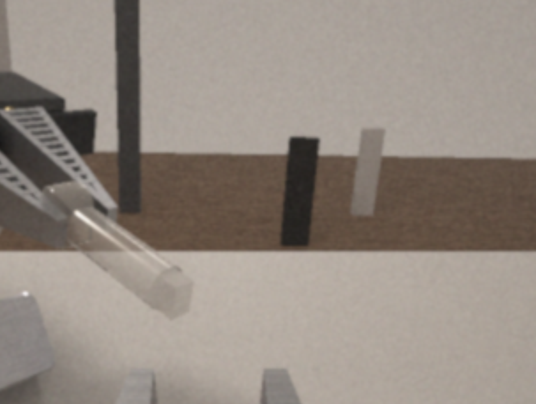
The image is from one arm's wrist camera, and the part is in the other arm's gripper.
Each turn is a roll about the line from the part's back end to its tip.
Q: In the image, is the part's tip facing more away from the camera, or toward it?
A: toward
